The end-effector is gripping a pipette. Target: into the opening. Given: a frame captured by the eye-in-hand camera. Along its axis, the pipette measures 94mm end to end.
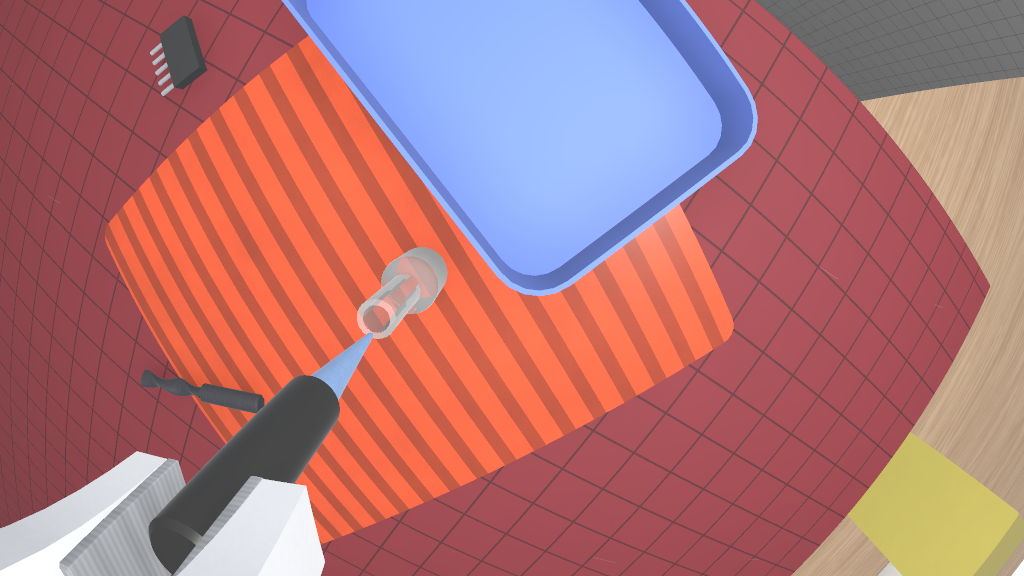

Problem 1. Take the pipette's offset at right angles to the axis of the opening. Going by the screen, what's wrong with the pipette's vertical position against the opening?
It's high

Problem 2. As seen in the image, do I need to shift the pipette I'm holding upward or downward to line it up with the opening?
downward

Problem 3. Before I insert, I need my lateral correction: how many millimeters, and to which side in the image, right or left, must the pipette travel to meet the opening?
4.4 mm, left

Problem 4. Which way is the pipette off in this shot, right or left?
It's off to the right.
